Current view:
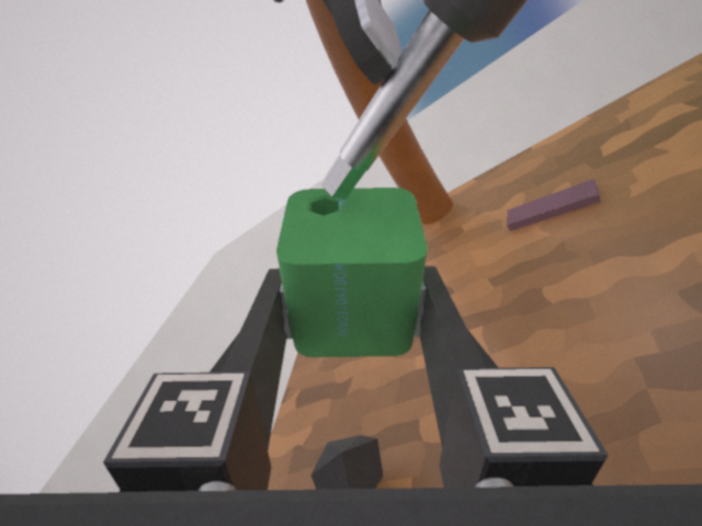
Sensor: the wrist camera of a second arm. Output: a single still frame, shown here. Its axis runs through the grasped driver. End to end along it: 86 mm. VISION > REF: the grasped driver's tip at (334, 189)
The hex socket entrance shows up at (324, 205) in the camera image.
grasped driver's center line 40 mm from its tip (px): (438, 37)
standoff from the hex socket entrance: 5.0 mm
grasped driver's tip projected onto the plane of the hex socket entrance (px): (335, 206)

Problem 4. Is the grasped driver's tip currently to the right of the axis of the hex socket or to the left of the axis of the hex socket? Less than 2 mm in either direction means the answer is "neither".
right

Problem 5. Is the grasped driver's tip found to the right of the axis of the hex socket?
yes

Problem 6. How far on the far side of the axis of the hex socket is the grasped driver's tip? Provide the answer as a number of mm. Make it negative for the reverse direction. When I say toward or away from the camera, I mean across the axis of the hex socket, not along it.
-0.8

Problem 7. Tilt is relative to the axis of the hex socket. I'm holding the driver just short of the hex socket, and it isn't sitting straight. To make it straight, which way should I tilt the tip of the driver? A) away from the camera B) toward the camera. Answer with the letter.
B

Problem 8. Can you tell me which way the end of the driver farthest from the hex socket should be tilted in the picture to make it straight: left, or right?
Left

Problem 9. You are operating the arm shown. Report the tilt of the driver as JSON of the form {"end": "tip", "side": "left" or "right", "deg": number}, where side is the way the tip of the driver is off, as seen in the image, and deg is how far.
{"end": "tip", "side": "left", "deg": 31}
